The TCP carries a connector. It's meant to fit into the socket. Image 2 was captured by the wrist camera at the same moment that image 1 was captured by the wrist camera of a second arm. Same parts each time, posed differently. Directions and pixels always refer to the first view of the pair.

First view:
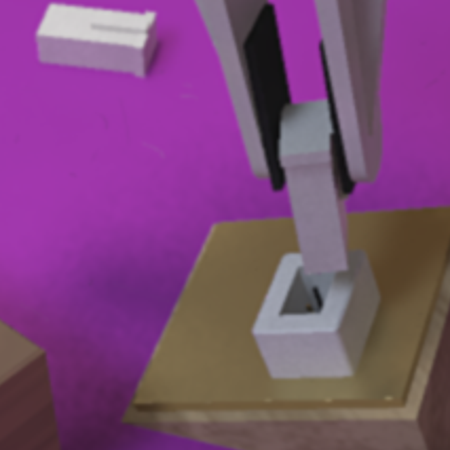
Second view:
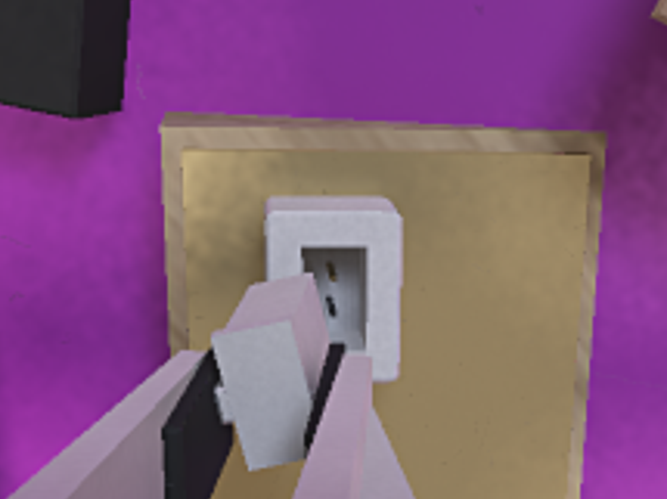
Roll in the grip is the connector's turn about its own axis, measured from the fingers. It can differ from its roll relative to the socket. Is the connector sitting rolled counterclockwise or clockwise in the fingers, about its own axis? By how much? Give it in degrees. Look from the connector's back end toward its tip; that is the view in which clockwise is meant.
Counterclockwise, 14°
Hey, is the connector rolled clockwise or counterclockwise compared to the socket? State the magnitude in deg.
Counterclockwise, 14°
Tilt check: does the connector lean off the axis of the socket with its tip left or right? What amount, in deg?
Left, 7°
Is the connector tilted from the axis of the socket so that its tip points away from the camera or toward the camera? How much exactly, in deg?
Away, 3°

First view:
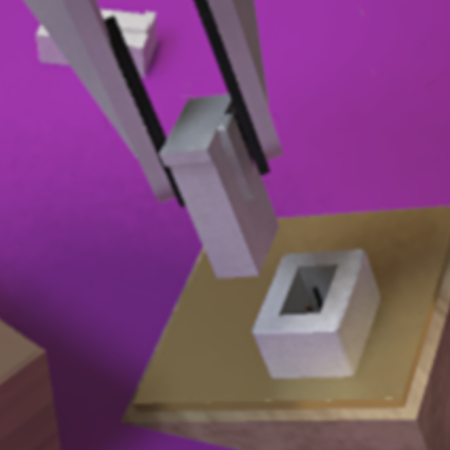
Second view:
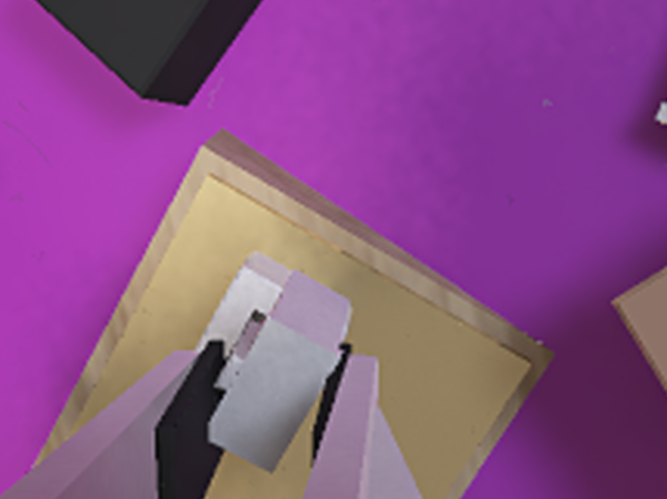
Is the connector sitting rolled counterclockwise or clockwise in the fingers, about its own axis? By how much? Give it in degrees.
Clockwise, 29°
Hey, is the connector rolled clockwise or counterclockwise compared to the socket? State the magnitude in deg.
0°
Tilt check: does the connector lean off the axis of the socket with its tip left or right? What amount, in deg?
0°
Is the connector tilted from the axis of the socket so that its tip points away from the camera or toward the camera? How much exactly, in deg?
0°
